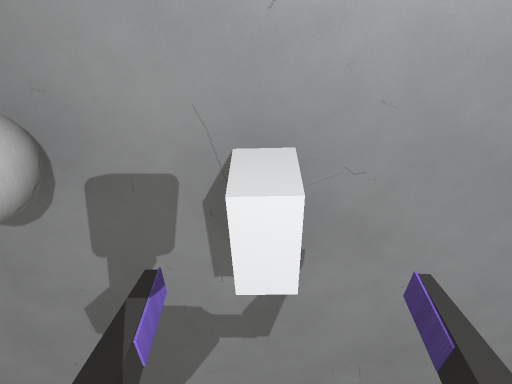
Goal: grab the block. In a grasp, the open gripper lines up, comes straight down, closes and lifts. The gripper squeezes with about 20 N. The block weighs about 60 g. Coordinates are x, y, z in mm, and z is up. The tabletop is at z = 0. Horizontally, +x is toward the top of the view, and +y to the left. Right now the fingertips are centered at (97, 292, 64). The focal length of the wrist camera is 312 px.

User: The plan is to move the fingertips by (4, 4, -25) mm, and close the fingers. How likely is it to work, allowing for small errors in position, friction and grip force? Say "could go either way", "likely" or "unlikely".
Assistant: could go either way

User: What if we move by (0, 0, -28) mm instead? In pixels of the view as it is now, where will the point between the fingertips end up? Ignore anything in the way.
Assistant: (281, 226)

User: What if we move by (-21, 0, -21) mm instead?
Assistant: (279, 273)
